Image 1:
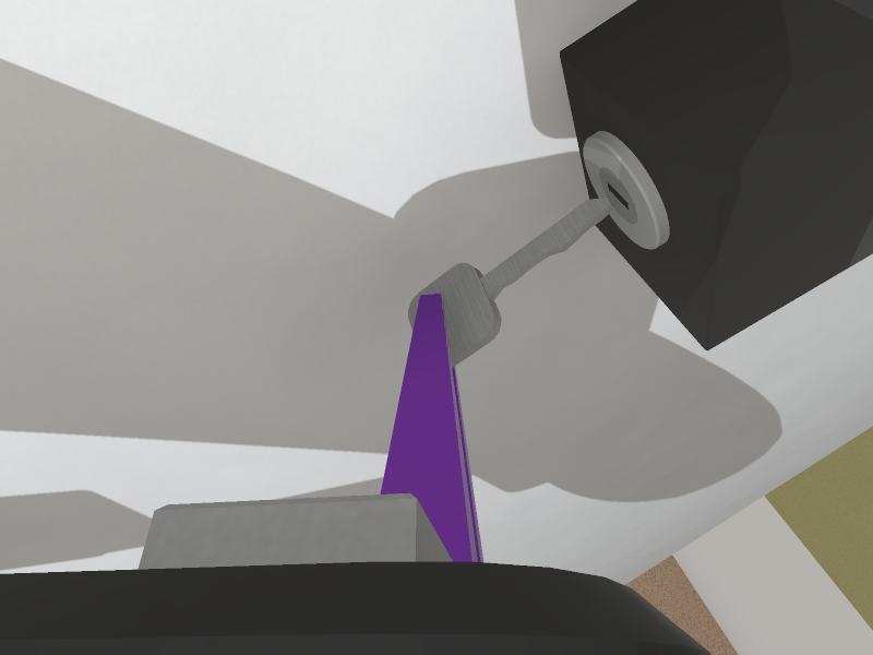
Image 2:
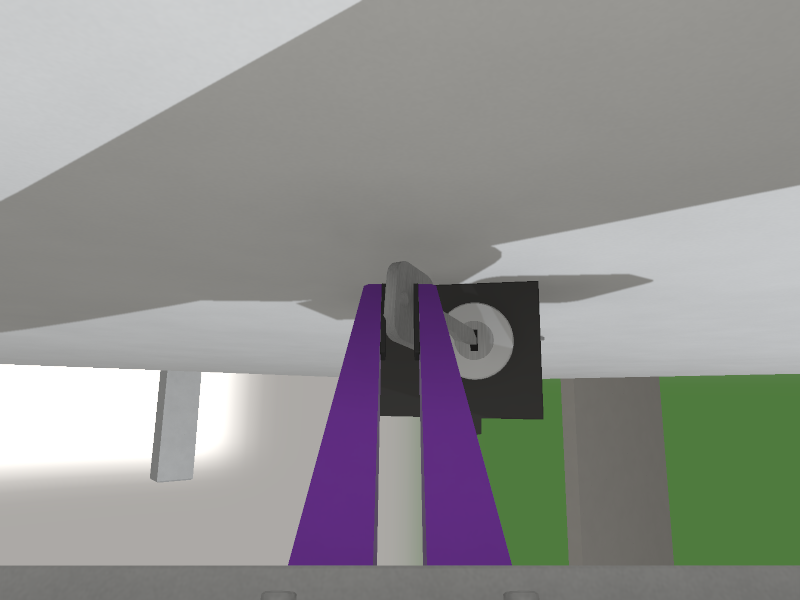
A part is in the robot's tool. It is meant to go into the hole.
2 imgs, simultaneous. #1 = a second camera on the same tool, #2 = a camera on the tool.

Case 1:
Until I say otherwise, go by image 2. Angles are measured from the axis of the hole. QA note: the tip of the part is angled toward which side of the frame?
Right
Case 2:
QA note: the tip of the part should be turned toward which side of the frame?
Left
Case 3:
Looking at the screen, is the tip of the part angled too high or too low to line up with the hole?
Too low
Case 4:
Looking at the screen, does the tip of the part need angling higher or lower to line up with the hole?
Higher
